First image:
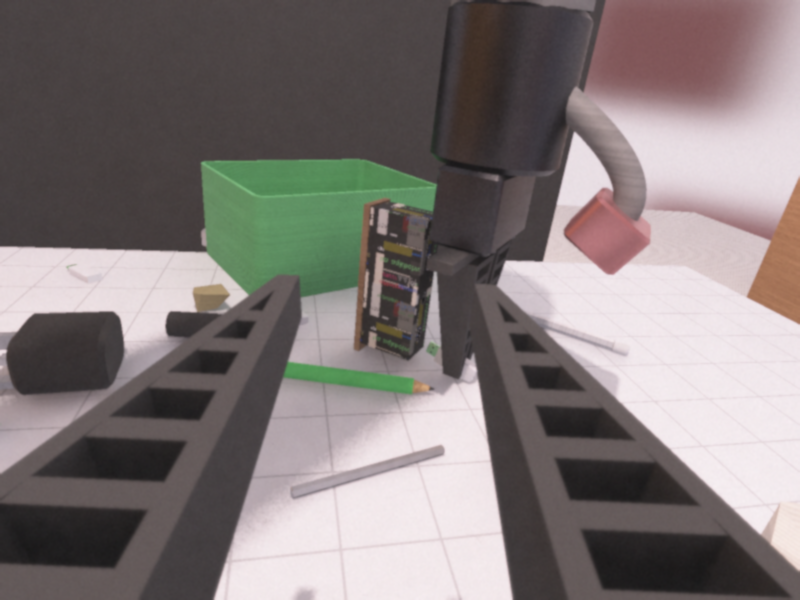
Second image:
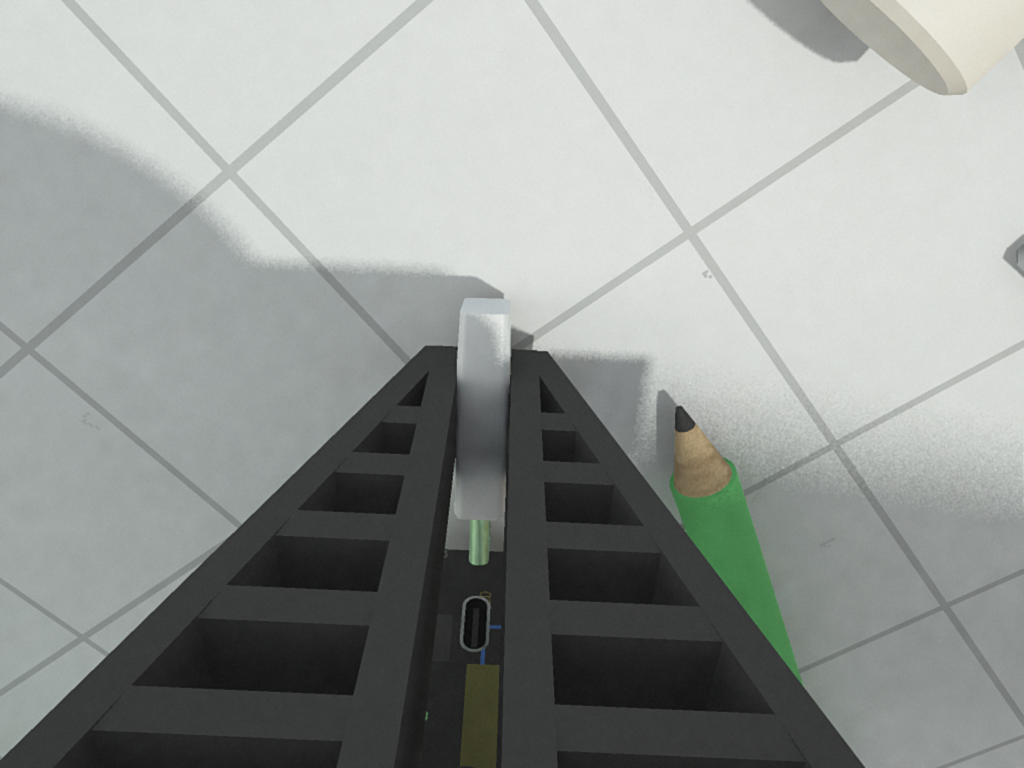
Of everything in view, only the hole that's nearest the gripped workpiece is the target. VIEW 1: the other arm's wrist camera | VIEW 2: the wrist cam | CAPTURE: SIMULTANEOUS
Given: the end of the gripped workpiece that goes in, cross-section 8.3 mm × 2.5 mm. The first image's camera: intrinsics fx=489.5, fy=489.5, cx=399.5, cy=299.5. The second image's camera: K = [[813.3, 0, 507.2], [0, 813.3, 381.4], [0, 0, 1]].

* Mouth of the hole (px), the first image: [418, 334]
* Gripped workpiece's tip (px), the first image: [428, 346]
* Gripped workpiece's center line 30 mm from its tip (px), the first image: [470, 372]
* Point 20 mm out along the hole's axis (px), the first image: [448, 345]
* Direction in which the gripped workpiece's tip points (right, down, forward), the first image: [-0.83, -0.50, 0.27]
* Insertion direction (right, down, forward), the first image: [-0.87, -0.28, 0.40]
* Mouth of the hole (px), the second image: [475, 623]
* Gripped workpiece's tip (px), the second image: [479, 551]
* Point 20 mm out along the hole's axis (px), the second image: [479, 502]
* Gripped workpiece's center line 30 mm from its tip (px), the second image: [485, 327]
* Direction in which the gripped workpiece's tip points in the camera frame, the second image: [-0.03, 0.96, 0.27]
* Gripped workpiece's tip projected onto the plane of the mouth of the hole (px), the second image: [478, 592]
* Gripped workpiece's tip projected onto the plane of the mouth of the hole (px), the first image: [417, 342]
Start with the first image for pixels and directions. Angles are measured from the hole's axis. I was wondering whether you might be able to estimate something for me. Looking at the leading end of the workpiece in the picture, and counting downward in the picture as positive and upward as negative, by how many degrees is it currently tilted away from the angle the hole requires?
-12.2°
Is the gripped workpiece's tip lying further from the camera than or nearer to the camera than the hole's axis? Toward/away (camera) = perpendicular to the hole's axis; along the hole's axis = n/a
Further
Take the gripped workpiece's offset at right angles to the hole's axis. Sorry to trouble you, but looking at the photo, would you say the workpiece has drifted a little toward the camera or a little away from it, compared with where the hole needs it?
away
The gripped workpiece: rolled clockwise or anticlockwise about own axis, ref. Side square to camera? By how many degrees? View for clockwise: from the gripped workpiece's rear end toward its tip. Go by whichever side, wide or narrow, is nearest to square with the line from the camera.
Hard to tell from this view: probably between 10.0 degrees anticlockwise and 45.0 degrees anticlockwise. I'd look again from closer, or from another side.
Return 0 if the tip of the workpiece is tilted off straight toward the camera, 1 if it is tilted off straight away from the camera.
0
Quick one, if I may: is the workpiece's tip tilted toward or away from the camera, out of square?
Toward
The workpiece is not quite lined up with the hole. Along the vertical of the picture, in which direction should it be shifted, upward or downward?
Upward
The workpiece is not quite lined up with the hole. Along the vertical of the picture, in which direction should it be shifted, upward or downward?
Upward
